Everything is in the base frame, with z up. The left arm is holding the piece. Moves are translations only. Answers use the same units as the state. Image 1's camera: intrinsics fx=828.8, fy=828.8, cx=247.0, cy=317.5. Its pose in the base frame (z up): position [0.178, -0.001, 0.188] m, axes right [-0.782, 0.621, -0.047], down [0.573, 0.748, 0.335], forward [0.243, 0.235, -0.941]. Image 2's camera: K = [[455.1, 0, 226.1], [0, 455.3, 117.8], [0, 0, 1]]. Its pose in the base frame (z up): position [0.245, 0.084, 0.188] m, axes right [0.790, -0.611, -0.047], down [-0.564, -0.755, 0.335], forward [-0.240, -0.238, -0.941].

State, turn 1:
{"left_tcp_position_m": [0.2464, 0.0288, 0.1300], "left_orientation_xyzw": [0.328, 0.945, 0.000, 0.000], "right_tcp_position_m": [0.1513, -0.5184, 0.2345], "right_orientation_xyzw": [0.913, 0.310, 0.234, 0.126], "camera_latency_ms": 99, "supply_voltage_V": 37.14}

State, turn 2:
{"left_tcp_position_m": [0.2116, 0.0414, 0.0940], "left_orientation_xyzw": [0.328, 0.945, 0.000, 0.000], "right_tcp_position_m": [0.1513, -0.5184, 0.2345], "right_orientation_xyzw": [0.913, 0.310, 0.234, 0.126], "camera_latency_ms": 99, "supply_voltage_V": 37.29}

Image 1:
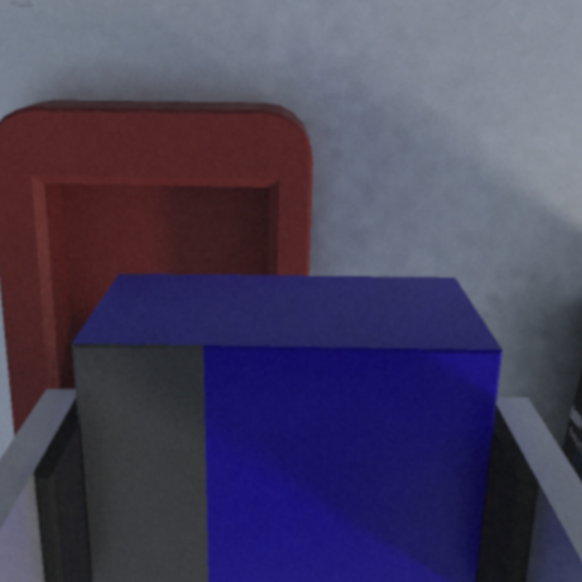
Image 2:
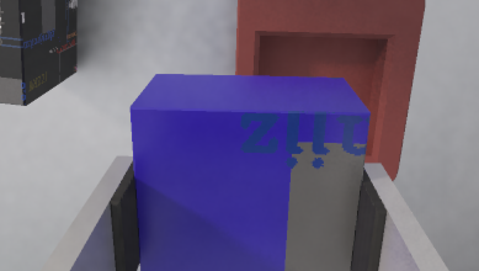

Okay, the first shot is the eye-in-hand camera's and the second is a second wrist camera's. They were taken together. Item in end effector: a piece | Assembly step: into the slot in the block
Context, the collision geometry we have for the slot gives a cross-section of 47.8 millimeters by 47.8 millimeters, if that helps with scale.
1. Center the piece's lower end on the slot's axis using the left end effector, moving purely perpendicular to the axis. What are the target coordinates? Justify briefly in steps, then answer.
Now at [0.2116, 0.0414, 0.0940]
Move by [0.0214, -0.0177, 0.0000]
x: 0.2116 + 0.0214 = 0.2330
y: 0.0414 - 0.0177 = 0.0237
z: 0.0940 + 0.0000 = 0.0940
Answer: [0.2330, 0.0237, 0.0940]
